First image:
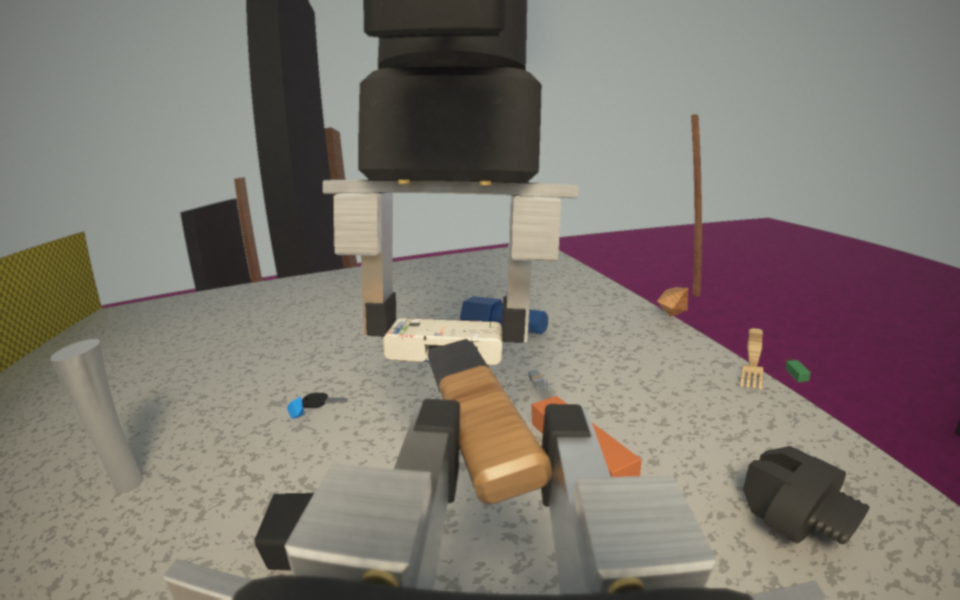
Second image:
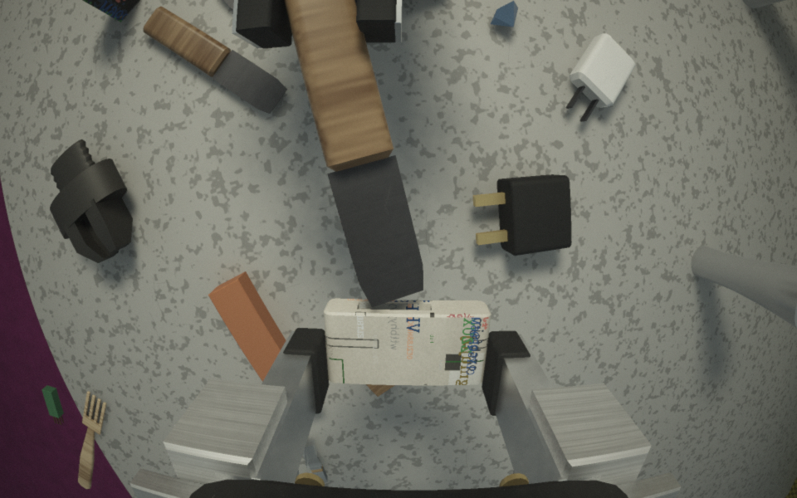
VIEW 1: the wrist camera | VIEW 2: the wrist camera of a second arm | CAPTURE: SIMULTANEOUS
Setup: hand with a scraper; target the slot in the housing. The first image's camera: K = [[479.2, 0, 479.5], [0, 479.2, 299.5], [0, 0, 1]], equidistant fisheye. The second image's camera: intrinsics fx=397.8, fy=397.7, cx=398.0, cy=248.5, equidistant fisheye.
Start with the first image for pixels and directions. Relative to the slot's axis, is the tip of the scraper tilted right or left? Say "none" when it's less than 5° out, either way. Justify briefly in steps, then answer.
Tip at (447, 344)
50 mm back along its center line: (470, 392)
If it were straight, that would be at (432, 393)
The difference has a component of 36.7 px right
At about 2.97 px/mm, that's 36.7 / 2.97 = 12.4 mm
Its back end leans asin(12.4 / 50) = 14° that way, so its tip points left
Answer: Left
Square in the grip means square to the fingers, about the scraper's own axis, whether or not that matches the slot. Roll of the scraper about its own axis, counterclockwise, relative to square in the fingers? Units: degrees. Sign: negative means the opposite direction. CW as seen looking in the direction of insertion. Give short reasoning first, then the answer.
Across its tip, its midline runs from (429, 349) to (466, 339)
Square in the fingers, that would run from (428, 345) to (466, 343)
So it's rolled about 15° counterclockwise
Answer: 15
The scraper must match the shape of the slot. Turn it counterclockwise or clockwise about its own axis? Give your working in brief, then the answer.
Across its tip, its midline runs from (429, 349) to (466, 339)
Matched to the slot, that would run from (428, 345) to (466, 343)
So it's rolled about 15° counterclockwise
Answer: Clockwise
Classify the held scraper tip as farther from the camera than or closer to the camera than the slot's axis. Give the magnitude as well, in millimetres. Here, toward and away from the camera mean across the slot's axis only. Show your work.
The first image: tip at (447, 344), slot at (451, 350)
The second image: tip at (397, 298), slot at (394, 306)
Let g be the gap along the axis, d the offset away from the first image's camera, and s the offset to the right in the first image
s ≈ -2.2 mm
In the first image it looks -2.2 mm out along the axis: 0.35 g + 0.93 d + 0.01 s = -2.2
In the second image it looks 2.5 mm out along the axis: 0.92 g + 0.39 d + 0.11 s = 2.5
Solving: g = 4.7 mm, d = -4.1 mm
Answer: Closer, 4.1 mm
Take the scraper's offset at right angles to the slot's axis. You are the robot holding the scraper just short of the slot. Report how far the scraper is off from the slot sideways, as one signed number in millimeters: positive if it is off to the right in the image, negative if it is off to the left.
-2.2 mm
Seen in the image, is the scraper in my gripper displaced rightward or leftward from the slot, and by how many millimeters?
Leftward, 2.2 mm
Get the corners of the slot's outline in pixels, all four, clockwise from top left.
(424, 344), (477, 346), (477, 357), (424, 355)
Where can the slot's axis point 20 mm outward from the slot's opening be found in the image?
(446, 367)
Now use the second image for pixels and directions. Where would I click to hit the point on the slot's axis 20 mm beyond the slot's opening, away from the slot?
(395, 246)
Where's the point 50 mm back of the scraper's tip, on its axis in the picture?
(354, 137)
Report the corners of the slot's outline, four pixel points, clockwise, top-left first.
(358, 302), (430, 303), (431, 310), (357, 309)
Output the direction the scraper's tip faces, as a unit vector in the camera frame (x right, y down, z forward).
[0.24, 0.93, 0.26]
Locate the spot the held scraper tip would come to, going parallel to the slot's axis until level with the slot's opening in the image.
(397, 312)
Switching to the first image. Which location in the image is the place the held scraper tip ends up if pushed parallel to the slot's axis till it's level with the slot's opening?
(448, 341)
